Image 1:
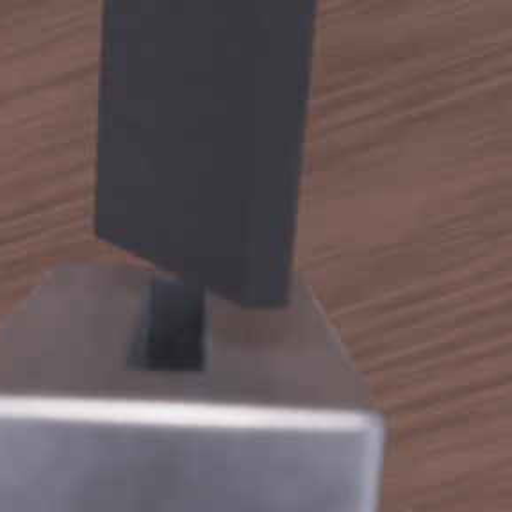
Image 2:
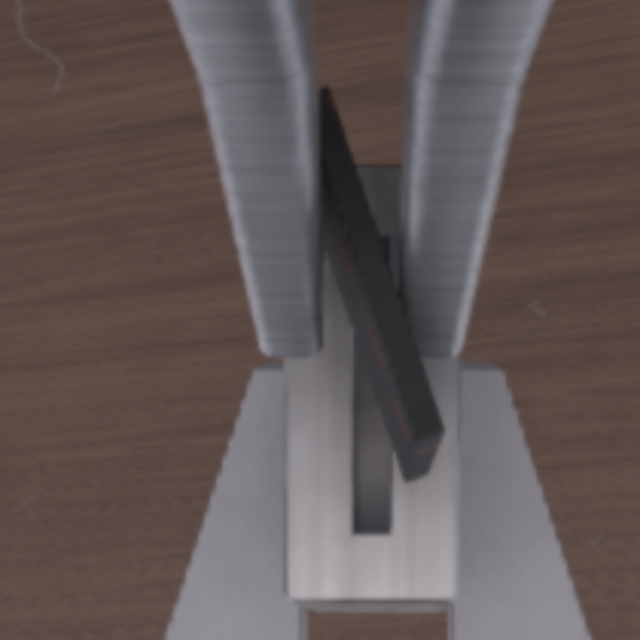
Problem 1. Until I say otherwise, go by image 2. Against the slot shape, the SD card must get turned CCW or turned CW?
CW

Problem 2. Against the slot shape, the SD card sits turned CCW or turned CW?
CCW

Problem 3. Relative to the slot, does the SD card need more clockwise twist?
Yes.

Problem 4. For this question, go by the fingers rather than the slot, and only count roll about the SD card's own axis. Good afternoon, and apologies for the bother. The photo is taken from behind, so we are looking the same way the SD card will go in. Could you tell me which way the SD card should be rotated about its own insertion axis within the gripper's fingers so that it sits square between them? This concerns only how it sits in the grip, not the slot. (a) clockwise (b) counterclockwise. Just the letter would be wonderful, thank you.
a

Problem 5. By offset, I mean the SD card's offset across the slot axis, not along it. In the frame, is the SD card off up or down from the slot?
up

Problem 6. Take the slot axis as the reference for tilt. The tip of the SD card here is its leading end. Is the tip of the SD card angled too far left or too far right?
Too far left

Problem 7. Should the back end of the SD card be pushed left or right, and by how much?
Left, 2°
